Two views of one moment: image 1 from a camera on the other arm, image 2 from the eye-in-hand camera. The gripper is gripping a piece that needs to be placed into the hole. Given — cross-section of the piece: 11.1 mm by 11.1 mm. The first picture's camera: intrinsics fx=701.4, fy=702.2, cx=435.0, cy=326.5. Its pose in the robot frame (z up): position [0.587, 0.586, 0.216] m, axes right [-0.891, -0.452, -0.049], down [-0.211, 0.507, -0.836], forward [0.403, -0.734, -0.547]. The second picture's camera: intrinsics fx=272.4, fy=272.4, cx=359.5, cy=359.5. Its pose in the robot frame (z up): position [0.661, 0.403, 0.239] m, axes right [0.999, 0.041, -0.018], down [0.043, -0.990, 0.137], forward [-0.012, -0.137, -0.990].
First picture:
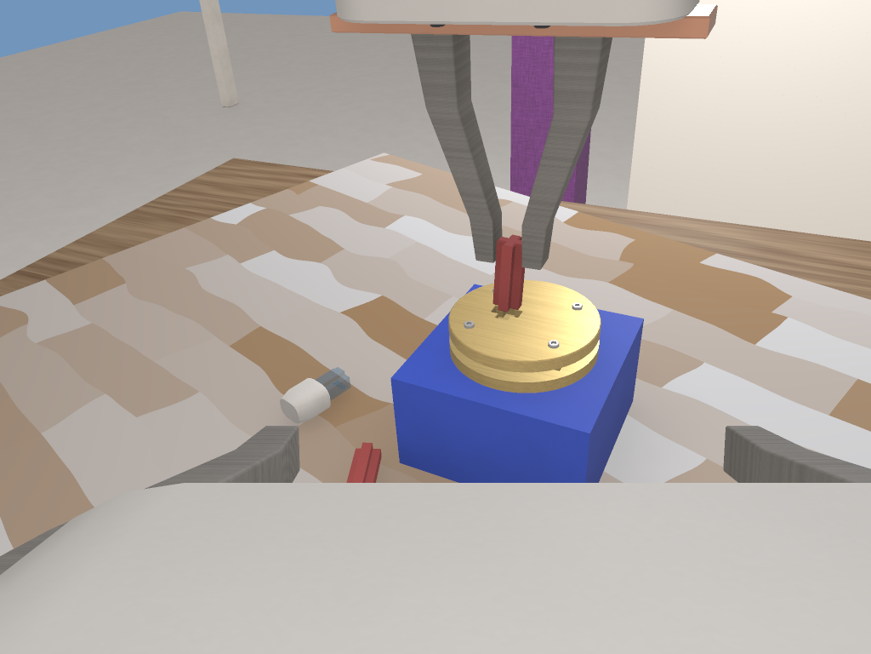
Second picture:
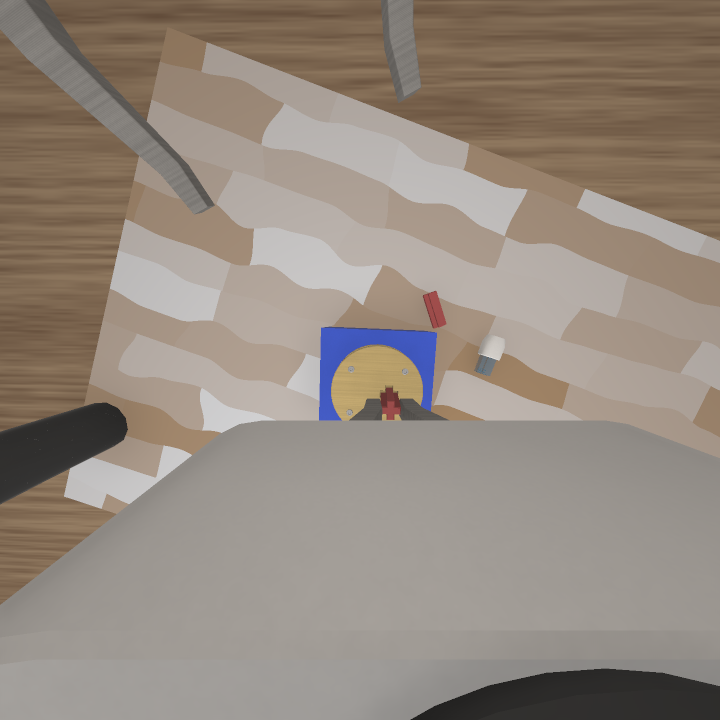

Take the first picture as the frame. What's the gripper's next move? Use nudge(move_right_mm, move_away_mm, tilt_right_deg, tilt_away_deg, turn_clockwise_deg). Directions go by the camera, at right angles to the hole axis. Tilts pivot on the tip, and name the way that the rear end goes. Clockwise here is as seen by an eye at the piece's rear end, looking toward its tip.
nudge(-0.3, 0.1, -3, 0, 2)
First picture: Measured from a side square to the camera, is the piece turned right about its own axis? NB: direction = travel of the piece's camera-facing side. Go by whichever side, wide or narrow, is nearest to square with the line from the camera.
No
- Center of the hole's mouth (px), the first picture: (506, 311)
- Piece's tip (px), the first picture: (507, 305)
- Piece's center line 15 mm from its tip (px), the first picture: (509, 273)
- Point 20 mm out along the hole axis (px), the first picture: (506, 268)
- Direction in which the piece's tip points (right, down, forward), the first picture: [-0.01, 0.84, 0.55]
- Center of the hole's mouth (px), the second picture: (388, 394)
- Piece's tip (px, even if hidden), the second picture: (388, 395)
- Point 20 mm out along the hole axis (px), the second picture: (391, 403)
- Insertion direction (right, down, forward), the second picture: [0.02, -0.14, 0.99]
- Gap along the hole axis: 3 mm
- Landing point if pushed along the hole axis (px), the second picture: (388, 394)
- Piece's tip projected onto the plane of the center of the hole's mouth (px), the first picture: (507, 311)
